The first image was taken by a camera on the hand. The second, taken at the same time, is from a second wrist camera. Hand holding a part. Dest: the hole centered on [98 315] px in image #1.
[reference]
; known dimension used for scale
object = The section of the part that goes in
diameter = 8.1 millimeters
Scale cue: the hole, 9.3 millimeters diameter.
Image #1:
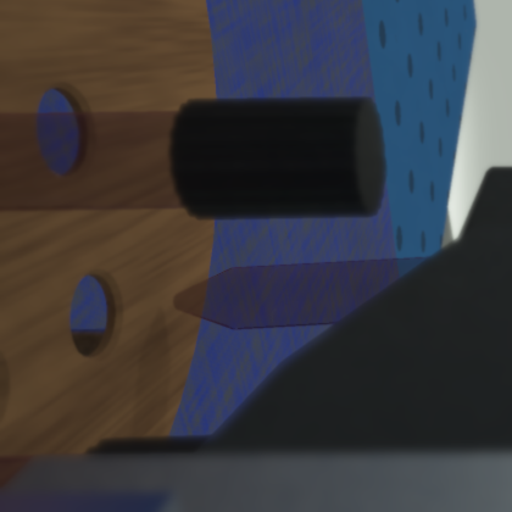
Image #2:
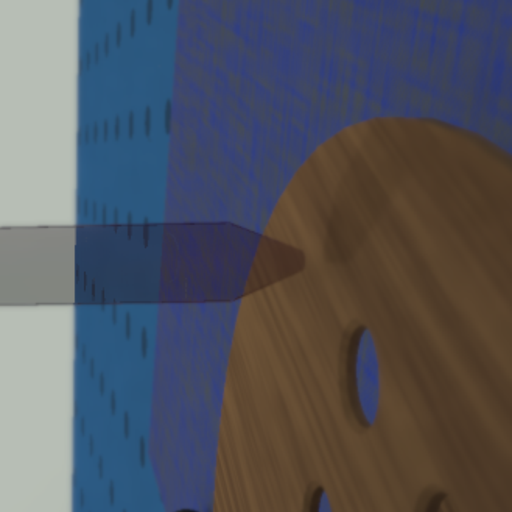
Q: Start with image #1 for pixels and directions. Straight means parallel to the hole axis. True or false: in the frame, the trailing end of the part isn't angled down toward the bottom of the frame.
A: True

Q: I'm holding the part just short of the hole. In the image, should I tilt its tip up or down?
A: Up

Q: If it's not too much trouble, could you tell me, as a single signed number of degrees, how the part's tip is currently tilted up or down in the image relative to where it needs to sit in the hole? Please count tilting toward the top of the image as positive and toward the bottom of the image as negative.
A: -2°

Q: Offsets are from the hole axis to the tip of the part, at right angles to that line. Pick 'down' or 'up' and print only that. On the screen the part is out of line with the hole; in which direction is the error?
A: up

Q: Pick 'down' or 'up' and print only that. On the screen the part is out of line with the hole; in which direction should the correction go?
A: down

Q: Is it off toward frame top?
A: Yes

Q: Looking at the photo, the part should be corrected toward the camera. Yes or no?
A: Yes

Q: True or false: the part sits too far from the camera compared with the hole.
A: True
